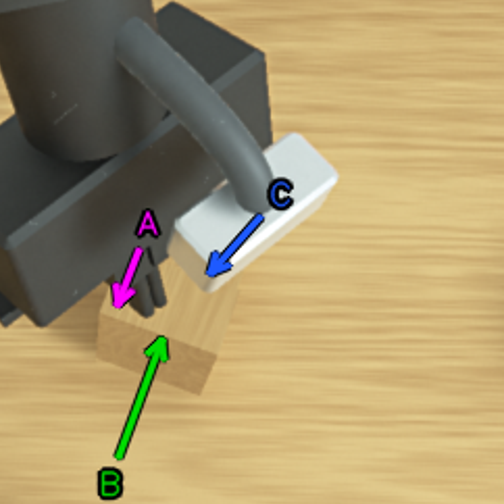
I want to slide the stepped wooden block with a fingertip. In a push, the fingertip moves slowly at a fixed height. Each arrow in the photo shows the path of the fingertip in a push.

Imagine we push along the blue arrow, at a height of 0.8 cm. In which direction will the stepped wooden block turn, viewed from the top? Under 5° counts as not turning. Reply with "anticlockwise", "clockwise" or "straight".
straight
